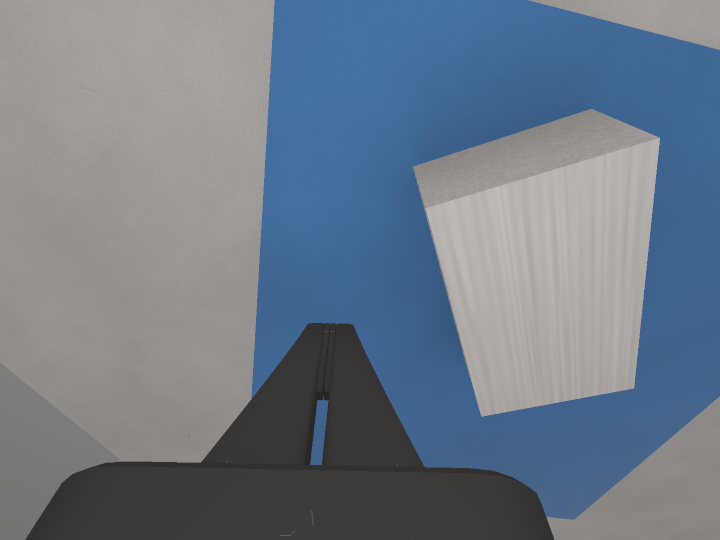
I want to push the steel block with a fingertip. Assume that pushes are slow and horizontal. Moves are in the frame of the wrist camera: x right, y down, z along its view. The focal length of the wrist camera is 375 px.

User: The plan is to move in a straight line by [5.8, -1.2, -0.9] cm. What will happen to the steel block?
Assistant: It slides along with almost no turn.

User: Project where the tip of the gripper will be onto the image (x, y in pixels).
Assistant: [504, 296]

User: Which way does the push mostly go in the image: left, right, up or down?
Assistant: right

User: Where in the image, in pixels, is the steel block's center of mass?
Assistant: [529, 283]
